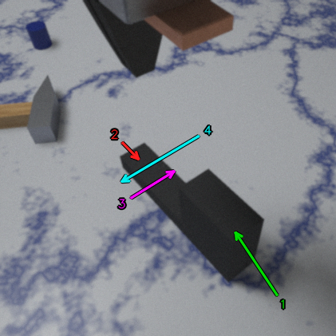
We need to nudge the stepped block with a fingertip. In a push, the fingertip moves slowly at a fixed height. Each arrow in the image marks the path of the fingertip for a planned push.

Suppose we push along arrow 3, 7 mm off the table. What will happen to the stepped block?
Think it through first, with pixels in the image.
The push goes from (131, 197) to (173, 171).
In the image, it goes mostly right.
The center of mass is at (199, 212). Projected to the push's height, it's at (199, 224).
The push's line passes above the center of mass.
Pushing right, above the center of mass, turns it clockwise.
Answer: It slides, and turns clockwise by about 35° (seen from above).
